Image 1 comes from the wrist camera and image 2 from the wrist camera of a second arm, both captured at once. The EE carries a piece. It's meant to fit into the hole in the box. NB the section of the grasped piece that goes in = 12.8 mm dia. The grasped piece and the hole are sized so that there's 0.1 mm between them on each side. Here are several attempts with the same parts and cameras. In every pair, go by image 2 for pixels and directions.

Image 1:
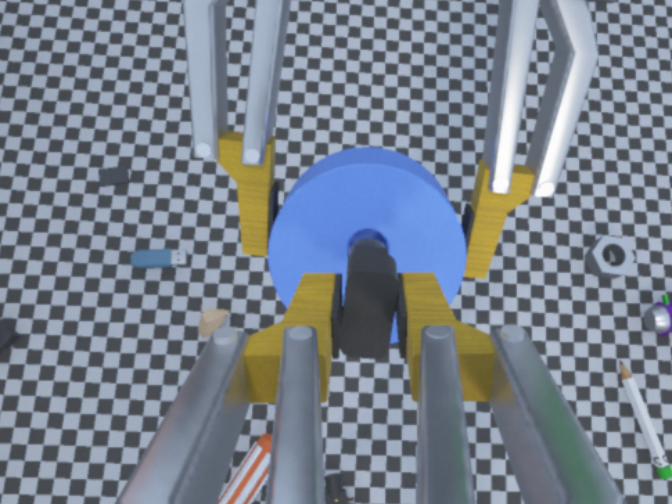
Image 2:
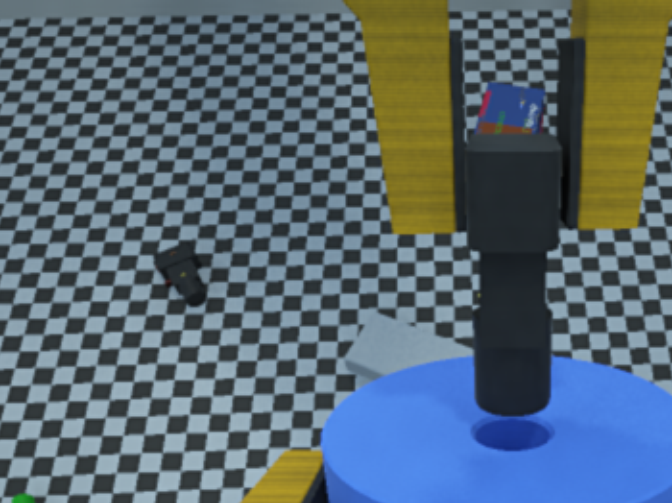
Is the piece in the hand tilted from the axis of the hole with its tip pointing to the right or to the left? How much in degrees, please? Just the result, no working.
0°

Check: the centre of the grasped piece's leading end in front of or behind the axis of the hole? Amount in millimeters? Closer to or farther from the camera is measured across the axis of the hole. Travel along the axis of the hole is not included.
0.0 mm

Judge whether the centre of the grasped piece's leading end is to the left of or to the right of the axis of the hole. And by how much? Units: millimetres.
0.0 mm
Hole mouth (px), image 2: (512, 431)
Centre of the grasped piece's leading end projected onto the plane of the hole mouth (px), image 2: (512, 431)

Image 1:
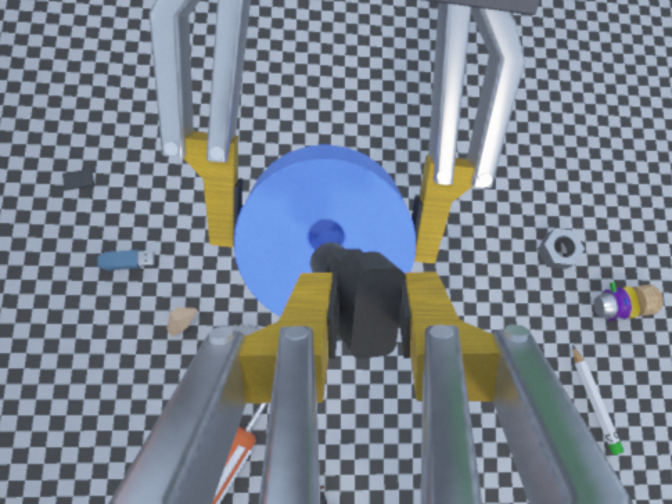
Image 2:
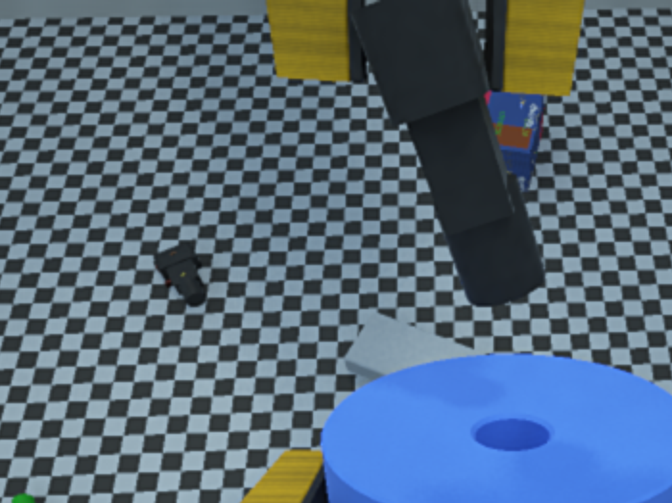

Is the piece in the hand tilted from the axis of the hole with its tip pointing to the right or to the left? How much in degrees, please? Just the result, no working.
18° right

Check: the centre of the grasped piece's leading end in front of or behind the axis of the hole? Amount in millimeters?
1.5 mm in front

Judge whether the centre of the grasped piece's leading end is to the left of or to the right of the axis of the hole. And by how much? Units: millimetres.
0.8 mm left
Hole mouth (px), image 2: (512, 431)
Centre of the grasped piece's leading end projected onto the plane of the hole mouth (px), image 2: (507, 435)

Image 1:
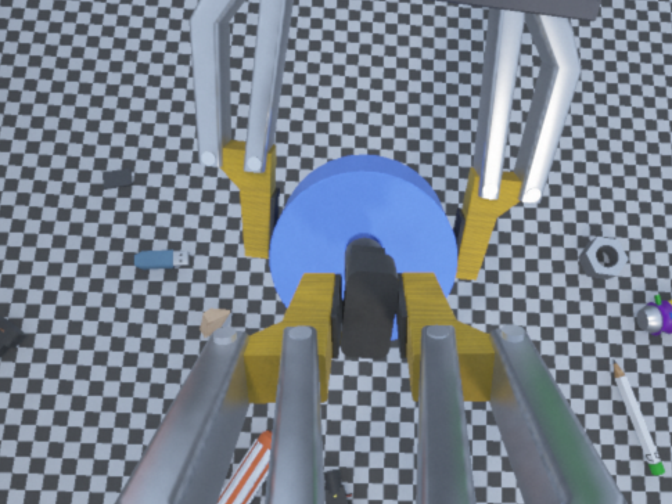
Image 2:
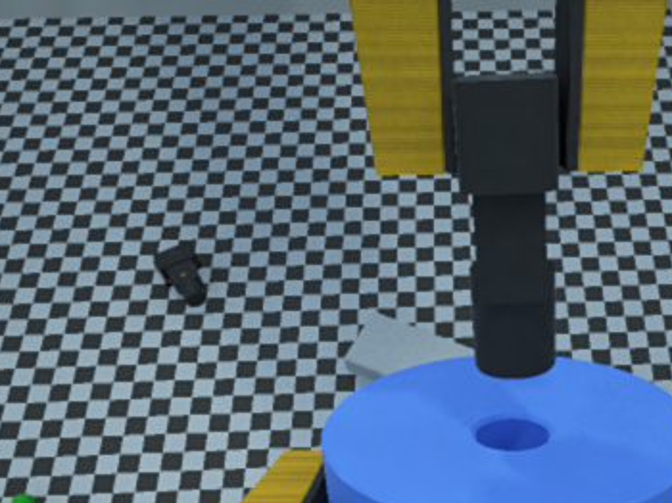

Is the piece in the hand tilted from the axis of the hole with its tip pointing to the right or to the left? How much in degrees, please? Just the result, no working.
2° right

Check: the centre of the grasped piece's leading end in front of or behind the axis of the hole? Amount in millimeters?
4.4 mm in front

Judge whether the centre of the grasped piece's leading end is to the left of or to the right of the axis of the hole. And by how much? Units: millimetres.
0.5 mm right
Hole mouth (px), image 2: (512, 431)
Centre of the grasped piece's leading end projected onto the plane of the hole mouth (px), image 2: (515, 442)

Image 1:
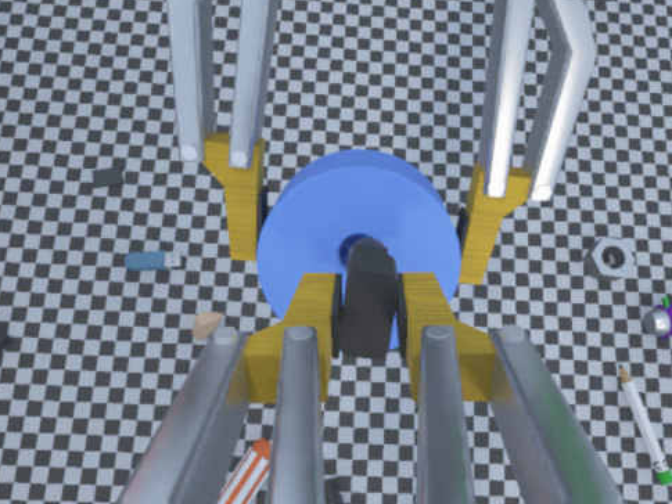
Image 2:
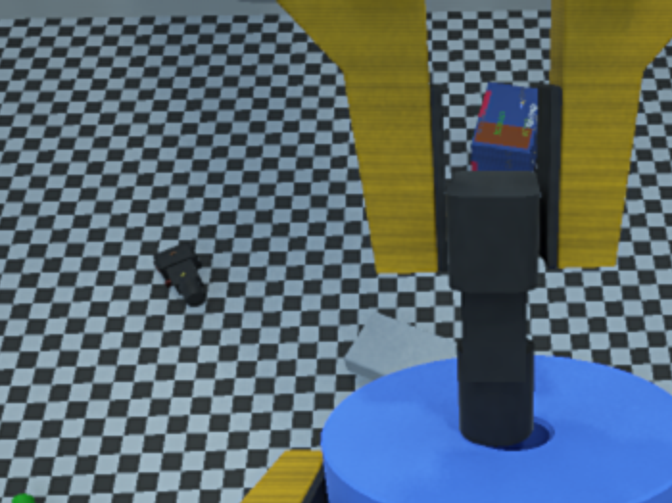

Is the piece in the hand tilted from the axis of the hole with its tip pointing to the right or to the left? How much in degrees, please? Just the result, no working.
0°

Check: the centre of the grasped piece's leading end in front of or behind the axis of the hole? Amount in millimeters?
0.0 mm

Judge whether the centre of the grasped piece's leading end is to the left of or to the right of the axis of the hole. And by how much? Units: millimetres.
2.8 mm left
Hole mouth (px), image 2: (512, 431)
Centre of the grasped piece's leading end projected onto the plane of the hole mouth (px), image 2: (496, 431)

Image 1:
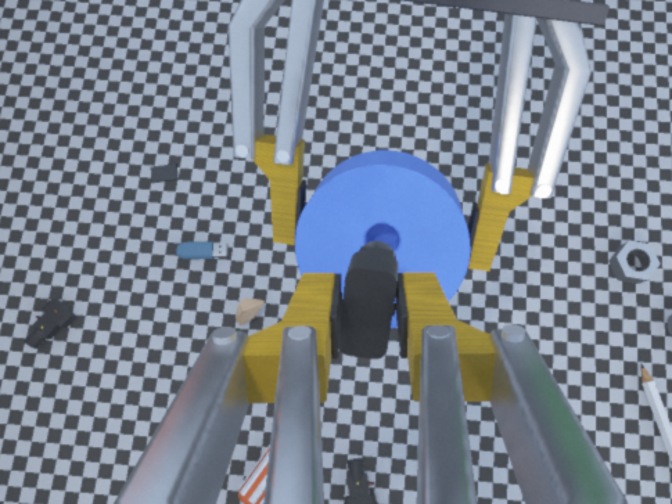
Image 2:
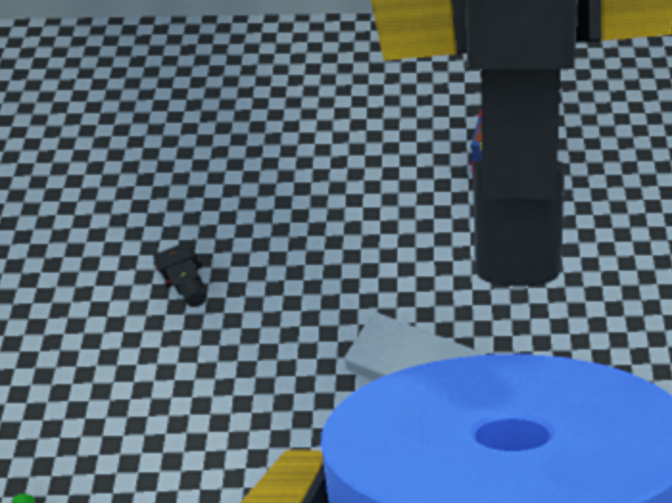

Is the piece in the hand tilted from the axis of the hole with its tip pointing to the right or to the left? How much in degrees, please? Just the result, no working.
0°

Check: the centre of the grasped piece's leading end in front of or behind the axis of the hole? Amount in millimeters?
4.1 mm in front

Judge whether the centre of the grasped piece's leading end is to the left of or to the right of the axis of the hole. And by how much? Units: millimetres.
0.8 mm right
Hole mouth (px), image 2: (512, 431)
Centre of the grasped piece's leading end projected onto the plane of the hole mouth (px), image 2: (517, 442)

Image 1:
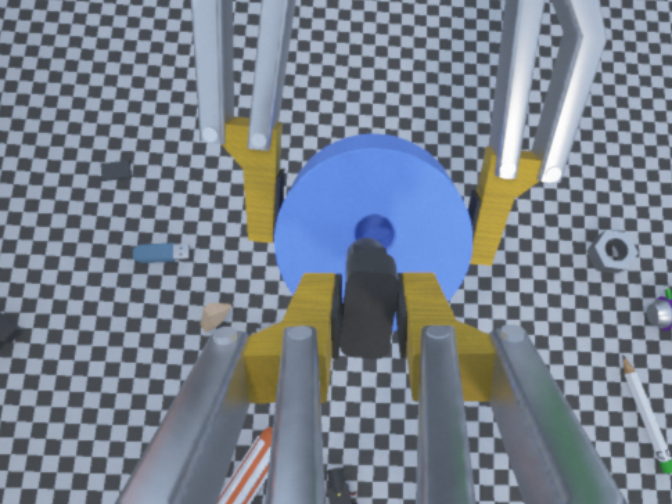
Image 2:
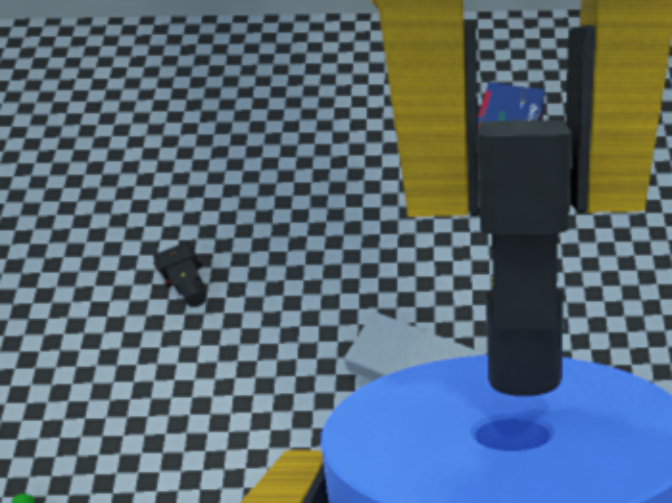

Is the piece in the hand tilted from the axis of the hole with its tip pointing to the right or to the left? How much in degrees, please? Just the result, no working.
1° right

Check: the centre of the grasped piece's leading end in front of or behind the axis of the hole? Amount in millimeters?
4.7 mm behind

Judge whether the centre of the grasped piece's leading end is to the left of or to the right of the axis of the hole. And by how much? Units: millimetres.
2.1 mm right
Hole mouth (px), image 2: (512, 431)
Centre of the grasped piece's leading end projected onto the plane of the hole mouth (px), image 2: (524, 419)
